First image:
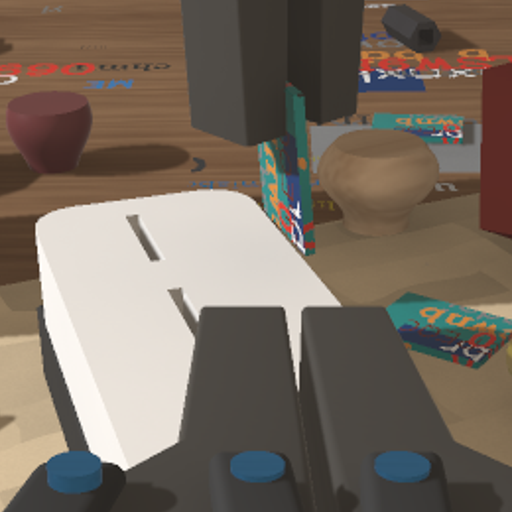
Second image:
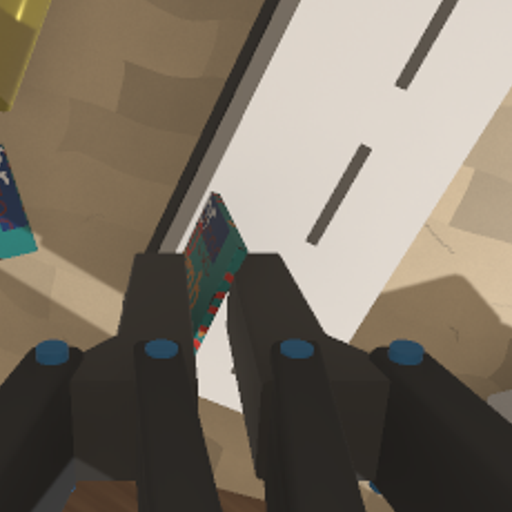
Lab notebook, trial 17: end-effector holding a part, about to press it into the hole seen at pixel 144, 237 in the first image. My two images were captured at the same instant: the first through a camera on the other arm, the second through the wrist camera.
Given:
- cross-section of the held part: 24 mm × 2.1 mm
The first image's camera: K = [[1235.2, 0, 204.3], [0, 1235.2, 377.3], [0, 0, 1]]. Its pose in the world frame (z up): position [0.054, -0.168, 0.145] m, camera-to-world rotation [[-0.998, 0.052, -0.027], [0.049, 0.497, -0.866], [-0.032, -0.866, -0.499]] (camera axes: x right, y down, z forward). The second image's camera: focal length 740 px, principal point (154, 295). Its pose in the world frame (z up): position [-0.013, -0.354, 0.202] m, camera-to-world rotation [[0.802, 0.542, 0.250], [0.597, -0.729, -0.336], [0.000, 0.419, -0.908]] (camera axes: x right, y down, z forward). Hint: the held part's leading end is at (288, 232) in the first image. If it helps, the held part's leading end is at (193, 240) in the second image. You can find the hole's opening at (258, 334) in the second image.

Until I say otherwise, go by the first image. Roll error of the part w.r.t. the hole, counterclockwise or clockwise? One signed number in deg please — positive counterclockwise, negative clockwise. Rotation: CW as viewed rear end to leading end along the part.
+2
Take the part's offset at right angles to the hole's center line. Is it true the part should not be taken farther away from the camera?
No
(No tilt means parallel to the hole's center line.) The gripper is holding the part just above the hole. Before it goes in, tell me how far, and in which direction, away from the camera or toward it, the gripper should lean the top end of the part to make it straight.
2 degrees, away from the camera
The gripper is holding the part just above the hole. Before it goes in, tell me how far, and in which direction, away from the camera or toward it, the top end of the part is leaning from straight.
2 degrees, toward the camera
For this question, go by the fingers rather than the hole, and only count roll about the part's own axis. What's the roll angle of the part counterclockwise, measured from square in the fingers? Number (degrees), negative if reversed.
-23
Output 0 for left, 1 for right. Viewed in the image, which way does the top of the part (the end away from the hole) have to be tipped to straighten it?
1
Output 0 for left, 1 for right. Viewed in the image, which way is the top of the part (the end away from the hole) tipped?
0
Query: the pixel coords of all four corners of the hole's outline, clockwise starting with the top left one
(125, 216), (138, 214), (165, 259), (151, 261)
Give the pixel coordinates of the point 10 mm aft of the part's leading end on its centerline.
(284, 185)
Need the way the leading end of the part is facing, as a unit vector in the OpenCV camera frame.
[0.11, 0.85, 0.52]
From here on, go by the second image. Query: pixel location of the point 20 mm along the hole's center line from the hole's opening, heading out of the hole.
(269, 377)
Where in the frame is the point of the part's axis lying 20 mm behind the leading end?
(206, 277)
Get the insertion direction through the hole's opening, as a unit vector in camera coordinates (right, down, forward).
[0.00, -0.42, 0.91]
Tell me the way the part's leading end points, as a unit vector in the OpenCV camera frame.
[-0.08, -0.44, 0.89]
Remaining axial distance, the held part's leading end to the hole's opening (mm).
4.3 mm
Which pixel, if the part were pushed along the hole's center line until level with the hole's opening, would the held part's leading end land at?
(192, 233)
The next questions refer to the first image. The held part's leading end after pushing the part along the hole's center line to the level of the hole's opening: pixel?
(288, 251)
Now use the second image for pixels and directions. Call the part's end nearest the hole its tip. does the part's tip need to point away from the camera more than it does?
yes
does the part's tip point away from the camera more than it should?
no
